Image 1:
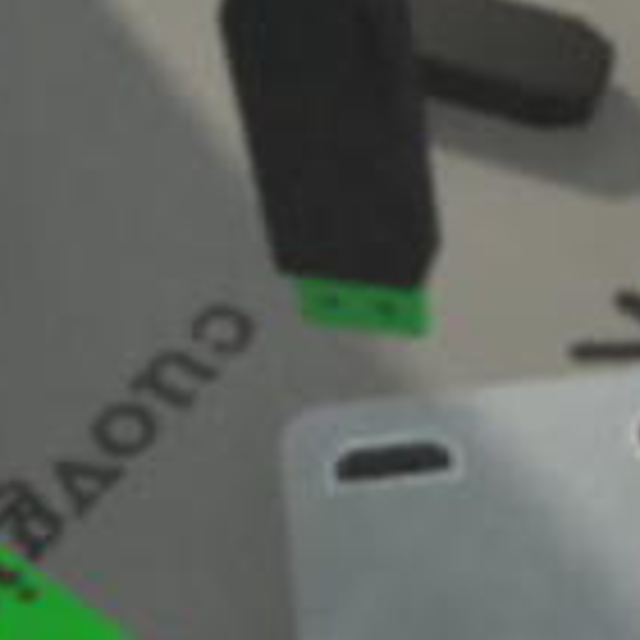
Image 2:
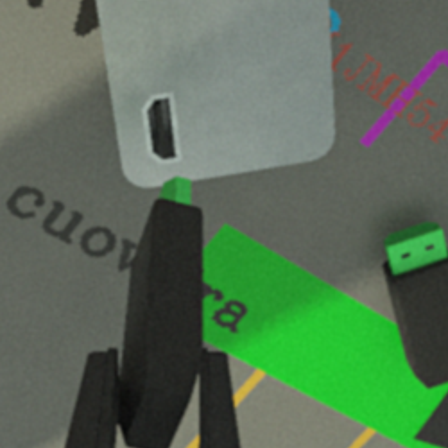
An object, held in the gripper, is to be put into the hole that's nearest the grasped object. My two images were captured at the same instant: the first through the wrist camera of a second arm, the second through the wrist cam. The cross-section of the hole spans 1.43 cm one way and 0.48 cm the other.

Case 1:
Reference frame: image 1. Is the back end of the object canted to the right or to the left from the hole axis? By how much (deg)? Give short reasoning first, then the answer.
Tip at (369, 318)
20 mm back along its center line: (344, 179)
If it were straight, that would be at (361, 199)
The difference has a component of 16.1 px to the left
At about 9.9 px/mm, that's 16.1 / 9.9 = 1.6 mm
Its back end leans asin(1.6 / 20) = 5° that way, so its tip points to the right
Answer: left, 5°
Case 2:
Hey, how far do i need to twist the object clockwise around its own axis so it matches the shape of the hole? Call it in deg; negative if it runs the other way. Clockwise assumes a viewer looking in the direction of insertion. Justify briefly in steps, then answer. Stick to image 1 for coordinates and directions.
Across its tip, its midline runs from (309, 310) to (430, 326)
Matched to the hole, that would run from (306, 328) to (432, 308)
So it's rolled about 23° clockwise
Answer: -23
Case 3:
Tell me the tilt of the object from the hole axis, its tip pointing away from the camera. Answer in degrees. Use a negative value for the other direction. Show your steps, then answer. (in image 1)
Tip at (369, 318)
20 mm back along its center line: (344, 179)
If it were straight, that would be at (361, 199)
The difference has a component of 22.5 px further from the camera
At about 7.57 px/mm, that's 22.5 / 7.57 = 3.0 mm
Its back end leans asin(3.0 / 20) = 9° that way, so its tip points nearer to the camera
Answer: -9
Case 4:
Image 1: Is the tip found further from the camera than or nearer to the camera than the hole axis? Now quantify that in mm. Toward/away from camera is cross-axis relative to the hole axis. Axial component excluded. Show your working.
Image 1: tip at (369, 318), hole at (392, 460)
Image 2: tip at (167, 205), hole at (161, 129)
Let g be the gap along the axis, d the offset away from image 1's camera, and s the offset to the right in image 1
s ≈ -1.6 mm
In image 1 it looks 15.8 mm out along the axis: 0.54 g + 0.84 d + 0.01 s = 15.8
In image 2 it looks -1.9 mm across the axis (right is positive): -0.99 d + 0.14 s = -1.9
Solving: g = 26.7 mm, d = 1.7 mm
Answer: further, 1.7 mm
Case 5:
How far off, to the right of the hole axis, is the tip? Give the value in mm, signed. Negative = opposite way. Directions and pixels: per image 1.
-1.6
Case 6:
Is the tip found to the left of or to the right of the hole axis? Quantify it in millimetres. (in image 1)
left, 1.6 mm
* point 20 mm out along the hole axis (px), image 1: (387, 365)
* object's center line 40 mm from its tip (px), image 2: (159, 378)
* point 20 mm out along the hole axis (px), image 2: (172, 178)
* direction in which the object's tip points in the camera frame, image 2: [0.00, -0.46, 0.89]
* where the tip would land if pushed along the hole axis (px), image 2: (153, 137)
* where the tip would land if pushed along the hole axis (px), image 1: (378, 449)
